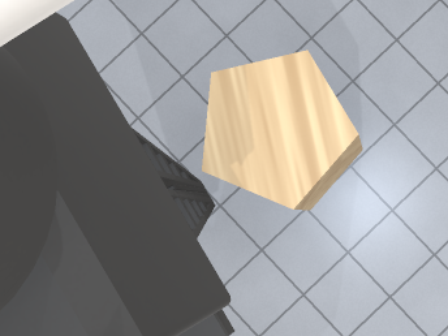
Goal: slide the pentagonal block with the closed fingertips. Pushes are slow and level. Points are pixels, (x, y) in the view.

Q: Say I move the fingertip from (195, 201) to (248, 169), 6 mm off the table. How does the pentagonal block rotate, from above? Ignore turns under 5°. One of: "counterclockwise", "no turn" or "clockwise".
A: no turn
